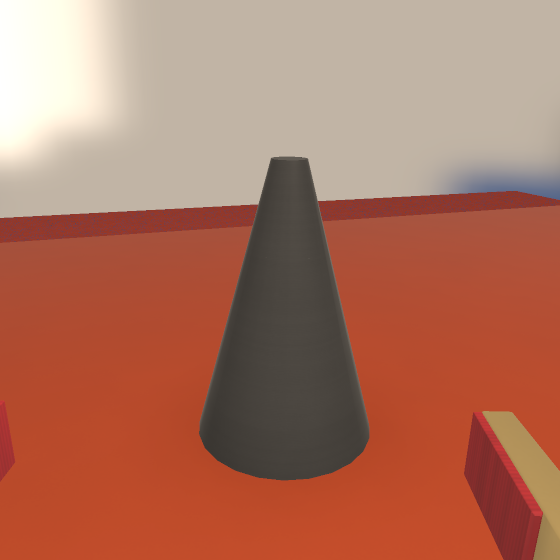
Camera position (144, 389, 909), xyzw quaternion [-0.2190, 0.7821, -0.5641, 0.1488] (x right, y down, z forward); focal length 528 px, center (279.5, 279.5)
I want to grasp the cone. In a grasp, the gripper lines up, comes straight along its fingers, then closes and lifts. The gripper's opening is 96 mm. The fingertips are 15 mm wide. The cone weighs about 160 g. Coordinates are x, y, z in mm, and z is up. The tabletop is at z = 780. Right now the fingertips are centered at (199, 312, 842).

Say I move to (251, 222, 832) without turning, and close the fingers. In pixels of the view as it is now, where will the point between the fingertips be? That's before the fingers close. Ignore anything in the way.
(261, 302)

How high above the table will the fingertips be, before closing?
52 mm

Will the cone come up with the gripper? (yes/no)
yes
